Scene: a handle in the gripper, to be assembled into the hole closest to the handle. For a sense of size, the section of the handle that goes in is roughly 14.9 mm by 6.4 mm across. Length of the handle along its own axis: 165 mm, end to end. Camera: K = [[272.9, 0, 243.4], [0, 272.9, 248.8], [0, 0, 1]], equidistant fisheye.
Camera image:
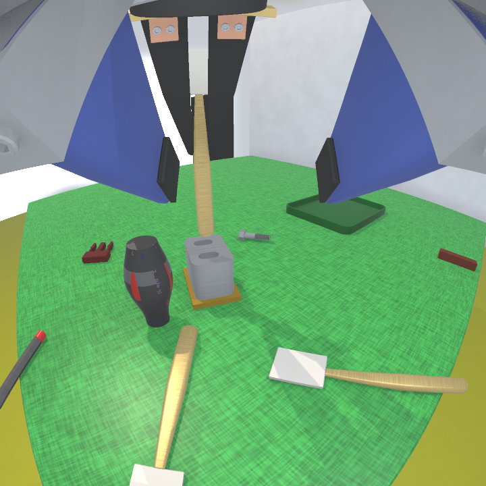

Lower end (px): [206, 235]
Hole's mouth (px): [208, 255]
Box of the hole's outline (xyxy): [198, 251, 219, 258]
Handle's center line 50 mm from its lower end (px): [202, 181]
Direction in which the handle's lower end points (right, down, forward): [0.02, 0.92, 0.40]
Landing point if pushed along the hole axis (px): [207, 253]
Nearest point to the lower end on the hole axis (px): [207, 237]
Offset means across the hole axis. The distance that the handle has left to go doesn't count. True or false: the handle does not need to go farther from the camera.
True
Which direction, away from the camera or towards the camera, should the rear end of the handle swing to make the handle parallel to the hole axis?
Towards
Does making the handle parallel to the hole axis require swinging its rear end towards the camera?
Yes
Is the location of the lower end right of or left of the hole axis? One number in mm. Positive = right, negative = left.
-0.8
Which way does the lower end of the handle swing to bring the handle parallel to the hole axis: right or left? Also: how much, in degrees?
Left, 0.8°
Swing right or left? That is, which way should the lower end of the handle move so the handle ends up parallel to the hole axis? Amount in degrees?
Left, 0.8°
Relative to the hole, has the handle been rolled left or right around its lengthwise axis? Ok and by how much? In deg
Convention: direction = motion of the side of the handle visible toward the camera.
Hard to tell from this view: probably between 6.0° left and 23.0° right. I'd look again from closer, or from another side.
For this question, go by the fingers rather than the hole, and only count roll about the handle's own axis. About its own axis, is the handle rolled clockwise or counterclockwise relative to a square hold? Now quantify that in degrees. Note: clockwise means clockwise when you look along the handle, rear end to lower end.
Can't tell exactly from this view: somewhere between 9.0° clockwise and 20.0° counterclockwise. A closer look or another angle would help.
